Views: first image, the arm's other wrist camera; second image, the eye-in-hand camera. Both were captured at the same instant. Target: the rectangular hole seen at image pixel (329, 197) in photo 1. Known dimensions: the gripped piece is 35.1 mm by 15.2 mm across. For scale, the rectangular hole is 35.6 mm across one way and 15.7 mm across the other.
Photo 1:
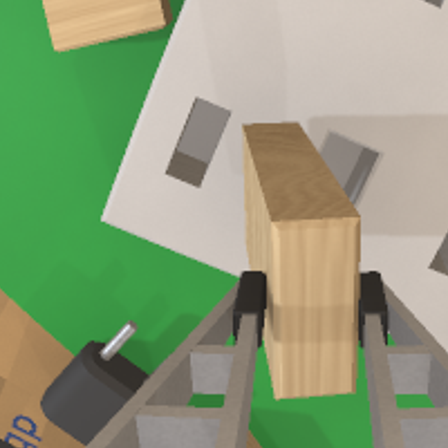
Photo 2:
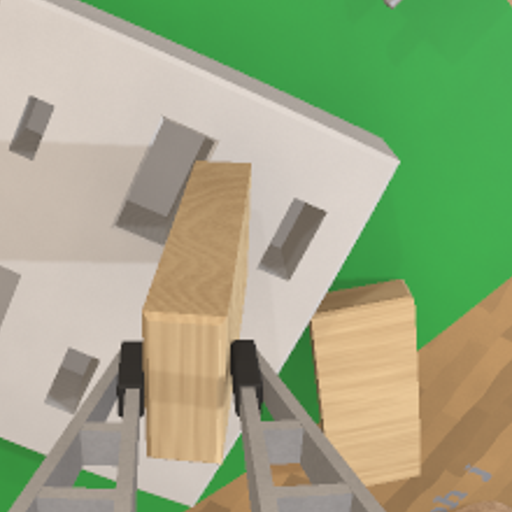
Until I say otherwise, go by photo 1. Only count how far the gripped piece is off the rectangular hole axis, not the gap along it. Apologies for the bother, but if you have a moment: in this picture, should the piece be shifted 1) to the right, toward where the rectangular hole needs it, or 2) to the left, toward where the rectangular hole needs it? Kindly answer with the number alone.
1

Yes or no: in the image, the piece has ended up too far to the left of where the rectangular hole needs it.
Yes

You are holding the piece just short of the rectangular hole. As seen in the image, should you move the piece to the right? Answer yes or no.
Yes

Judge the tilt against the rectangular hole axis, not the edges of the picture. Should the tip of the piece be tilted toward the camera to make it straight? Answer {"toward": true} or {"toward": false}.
{"toward": true}

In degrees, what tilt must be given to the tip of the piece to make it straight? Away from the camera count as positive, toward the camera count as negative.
-2°

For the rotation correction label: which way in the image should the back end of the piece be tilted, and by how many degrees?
Left, 7°

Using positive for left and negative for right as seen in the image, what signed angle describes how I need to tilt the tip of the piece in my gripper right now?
-7°

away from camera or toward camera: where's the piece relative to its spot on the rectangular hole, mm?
toward camera, 7.9 mm

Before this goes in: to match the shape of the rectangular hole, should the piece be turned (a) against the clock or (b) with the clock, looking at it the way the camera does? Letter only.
b

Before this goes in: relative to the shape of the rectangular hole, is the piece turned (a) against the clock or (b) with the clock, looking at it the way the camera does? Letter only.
a

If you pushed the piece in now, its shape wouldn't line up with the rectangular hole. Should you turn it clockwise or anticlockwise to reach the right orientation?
Turn it clockwise.
